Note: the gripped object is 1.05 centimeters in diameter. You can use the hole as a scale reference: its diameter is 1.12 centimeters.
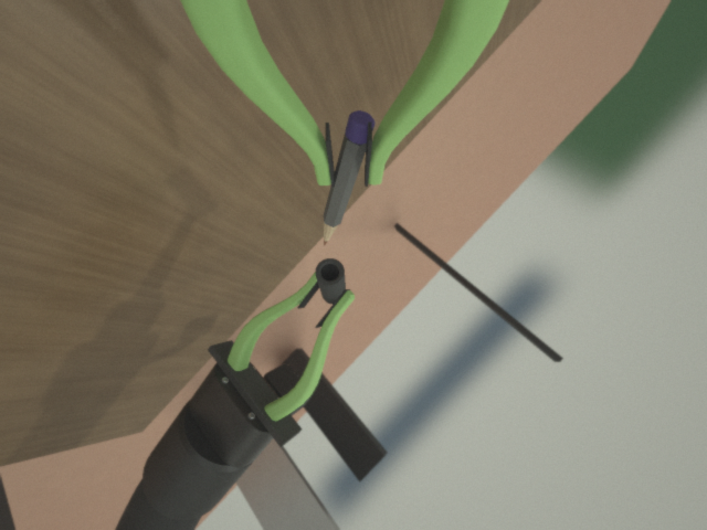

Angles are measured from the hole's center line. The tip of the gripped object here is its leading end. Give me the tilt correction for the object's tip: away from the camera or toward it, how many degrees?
Away from the camera, 6.4°
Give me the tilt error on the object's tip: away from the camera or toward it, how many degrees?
Toward the camera, 6.4°
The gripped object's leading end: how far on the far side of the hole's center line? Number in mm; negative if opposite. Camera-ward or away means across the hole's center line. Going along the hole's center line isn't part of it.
14
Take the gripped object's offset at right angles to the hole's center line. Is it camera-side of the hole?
No.
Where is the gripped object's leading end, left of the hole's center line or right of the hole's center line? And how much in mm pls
0 mm
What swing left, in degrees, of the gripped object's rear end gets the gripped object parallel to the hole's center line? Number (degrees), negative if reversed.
15.6
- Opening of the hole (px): (329, 271)
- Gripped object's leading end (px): (324, 244)
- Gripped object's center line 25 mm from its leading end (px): (332, 219)
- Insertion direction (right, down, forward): [0.00, 0.37, 0.93]
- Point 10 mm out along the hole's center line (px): (328, 265)
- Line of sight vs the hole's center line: 20.8°
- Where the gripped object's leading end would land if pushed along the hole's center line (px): (325, 250)
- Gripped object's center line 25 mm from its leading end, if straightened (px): (320, 224)
